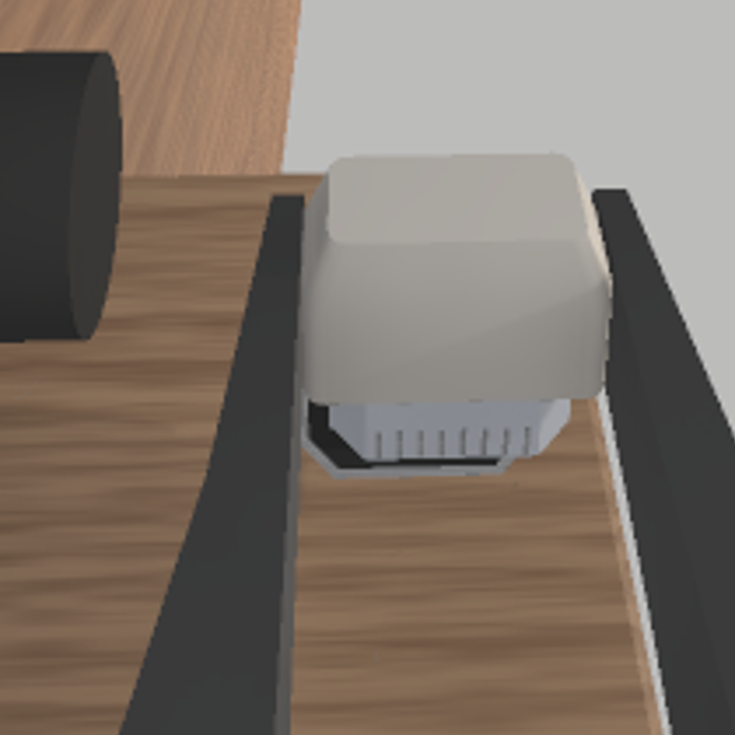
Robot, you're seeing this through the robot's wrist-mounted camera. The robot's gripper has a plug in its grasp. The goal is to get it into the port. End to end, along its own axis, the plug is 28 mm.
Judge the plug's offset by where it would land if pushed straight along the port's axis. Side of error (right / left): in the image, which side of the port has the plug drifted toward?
Right

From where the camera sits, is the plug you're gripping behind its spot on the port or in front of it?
In front

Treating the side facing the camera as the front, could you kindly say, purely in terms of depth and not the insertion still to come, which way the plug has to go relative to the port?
Toward the back

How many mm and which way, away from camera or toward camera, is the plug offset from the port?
10 mm toward the camera.
